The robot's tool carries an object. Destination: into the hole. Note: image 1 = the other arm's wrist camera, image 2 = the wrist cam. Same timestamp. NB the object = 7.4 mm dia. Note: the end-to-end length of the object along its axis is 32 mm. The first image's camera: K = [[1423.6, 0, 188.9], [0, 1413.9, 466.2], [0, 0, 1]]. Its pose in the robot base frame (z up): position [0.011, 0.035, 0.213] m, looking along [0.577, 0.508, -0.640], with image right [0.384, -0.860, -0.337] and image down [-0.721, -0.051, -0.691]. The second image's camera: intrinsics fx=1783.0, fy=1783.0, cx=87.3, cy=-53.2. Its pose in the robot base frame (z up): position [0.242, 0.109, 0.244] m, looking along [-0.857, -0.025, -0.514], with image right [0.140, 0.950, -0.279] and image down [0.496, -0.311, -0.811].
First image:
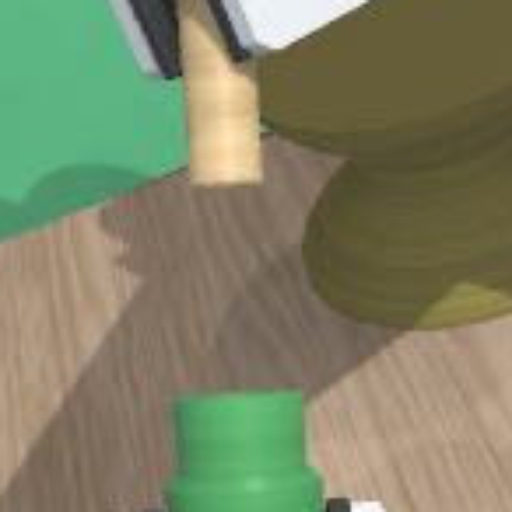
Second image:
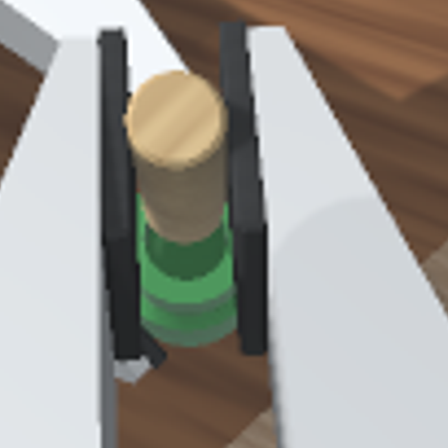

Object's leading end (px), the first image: (226, 189)
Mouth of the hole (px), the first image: (237, 394)
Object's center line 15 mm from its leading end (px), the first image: (216, 37)
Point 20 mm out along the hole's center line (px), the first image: (223, 197)
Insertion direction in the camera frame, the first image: [0.07, 0.99, 0.09]
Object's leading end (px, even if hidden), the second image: (184, 203)
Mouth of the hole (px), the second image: (185, 237)
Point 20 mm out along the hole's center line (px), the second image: (183, 199)
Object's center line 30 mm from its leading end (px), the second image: (176, 125)
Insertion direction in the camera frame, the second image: [0.06, 0.33, 0.94]
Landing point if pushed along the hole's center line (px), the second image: (186, 243)
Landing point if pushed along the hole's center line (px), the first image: (241, 394)
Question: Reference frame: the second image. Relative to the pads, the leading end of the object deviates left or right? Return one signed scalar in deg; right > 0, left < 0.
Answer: 0
